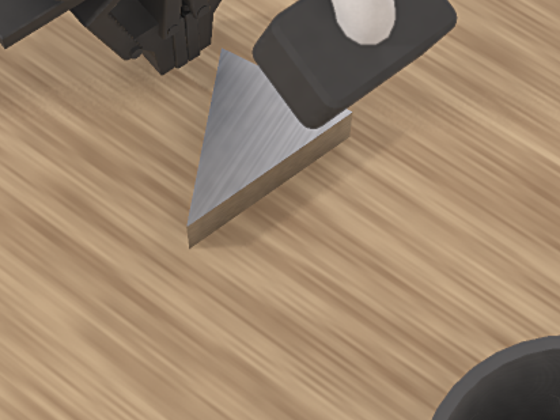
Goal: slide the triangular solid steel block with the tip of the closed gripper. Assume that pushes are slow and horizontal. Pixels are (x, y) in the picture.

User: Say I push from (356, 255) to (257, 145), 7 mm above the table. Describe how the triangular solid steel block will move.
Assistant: It slides along with almost no turn.
